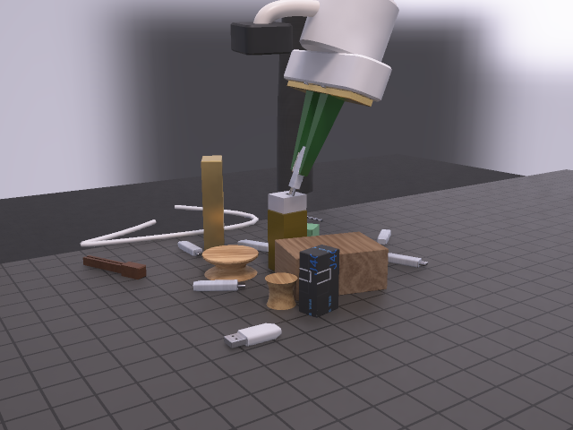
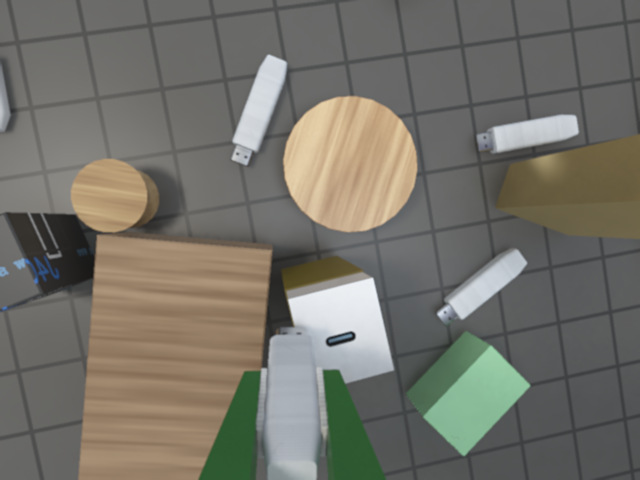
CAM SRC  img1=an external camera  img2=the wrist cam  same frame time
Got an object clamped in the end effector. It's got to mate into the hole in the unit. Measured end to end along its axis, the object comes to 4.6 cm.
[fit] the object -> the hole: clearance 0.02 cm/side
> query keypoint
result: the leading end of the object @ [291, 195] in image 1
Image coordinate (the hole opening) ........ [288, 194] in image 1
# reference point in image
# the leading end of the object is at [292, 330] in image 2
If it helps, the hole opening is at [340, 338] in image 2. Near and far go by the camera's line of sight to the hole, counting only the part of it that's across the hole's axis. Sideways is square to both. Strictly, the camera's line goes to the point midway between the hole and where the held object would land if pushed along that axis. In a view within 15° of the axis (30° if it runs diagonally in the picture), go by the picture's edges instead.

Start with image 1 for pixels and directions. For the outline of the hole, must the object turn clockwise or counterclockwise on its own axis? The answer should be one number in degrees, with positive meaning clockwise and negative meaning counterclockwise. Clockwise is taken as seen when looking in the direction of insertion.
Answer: -13
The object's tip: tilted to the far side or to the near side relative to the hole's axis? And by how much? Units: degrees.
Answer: near side, 6°
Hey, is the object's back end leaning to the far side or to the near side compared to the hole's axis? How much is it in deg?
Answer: far side, 6°
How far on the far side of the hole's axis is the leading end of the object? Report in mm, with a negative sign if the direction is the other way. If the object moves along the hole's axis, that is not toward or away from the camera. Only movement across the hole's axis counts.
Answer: -13.7
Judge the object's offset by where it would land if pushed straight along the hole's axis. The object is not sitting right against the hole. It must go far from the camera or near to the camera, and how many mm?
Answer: Far from the camera, by 13.7 mm.
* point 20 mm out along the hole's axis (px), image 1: [288, 173]
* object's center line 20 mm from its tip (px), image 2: [292, 379]
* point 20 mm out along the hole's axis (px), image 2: [353, 360]
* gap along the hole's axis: 2.2 mm
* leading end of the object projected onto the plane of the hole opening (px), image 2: [291, 328]
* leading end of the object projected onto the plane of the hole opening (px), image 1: [291, 197]
